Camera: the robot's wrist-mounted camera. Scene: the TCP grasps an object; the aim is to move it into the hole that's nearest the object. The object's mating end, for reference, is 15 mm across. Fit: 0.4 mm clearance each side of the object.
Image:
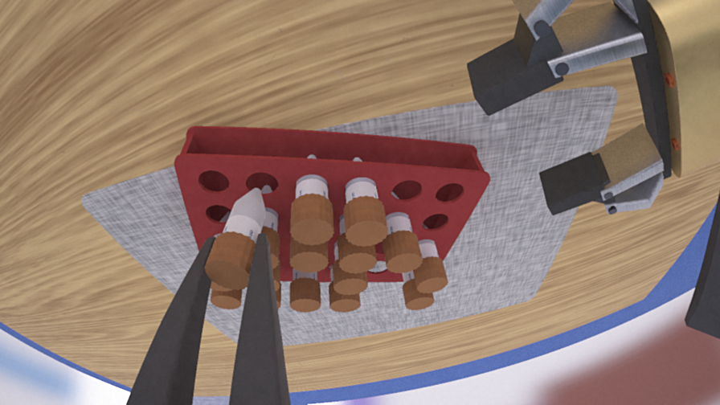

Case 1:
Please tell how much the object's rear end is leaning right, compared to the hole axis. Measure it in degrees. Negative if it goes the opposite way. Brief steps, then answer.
Tip at (256, 191)
30 mm back along its center line: (240, 238)
If it were straight, that would be at (250, 242)
The difference has a component of 10.3 px left
At about 2.39 px/mm, that's 10.3 / 2.39 = 4.3 mm
Its rear end leans asin(4.3 / 30) = 8° that way, so its tip points right
Answer: -8
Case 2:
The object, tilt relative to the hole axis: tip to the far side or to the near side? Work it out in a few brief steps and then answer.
If it were straight, the object would be seen about 46° from end-on
It's seen about 43° from end-on
Its rear end leans 46 - 43 = 3° to the near side, so its tip points to the far side
Answer: far side
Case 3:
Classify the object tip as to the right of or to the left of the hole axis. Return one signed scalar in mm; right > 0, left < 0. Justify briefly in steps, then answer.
Tip at (256, 191), hole at (262, 184)
Gap along the axis ≈ 3.7 mm
Pushed straight in, it lands at (257, 185)
Its miss has a component of 4.3 px left
Scale that way ≈ 2.07 px/mm
Offset = 4.3 / 2.07 = 2.1 mm
Answer: -2.1
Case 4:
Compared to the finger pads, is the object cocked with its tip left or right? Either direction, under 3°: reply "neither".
right
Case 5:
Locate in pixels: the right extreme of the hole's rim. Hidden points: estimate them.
(278, 186)
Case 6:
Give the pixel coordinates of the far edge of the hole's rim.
(260, 195)
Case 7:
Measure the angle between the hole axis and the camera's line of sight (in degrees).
45°
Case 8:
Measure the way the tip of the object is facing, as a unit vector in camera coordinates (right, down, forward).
[0.02, -0.67, 0.75]
